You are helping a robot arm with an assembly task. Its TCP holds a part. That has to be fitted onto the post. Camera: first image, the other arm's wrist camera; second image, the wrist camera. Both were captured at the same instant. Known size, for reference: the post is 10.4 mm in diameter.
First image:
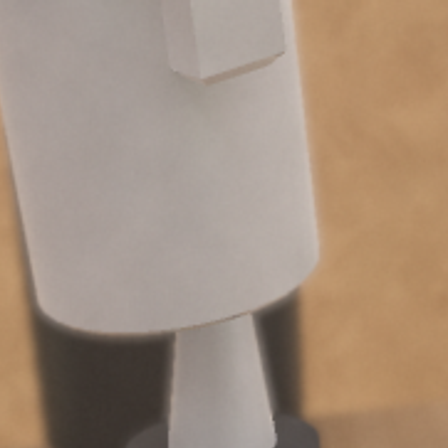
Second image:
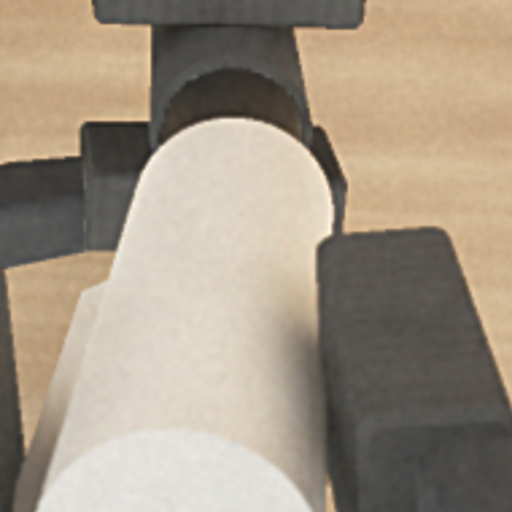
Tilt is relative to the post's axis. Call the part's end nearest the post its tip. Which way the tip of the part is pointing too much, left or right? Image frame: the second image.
It points too much to the right.
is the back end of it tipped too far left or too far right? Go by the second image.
left
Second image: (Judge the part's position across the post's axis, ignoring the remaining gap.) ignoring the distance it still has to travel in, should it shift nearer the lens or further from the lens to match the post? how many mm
further from the lens, 1.6 mm
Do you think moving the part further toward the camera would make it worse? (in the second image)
Yes
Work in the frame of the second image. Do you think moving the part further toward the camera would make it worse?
Yes
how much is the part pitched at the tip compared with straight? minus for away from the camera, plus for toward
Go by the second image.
-5.0°
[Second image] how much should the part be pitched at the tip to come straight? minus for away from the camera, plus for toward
+5.0°
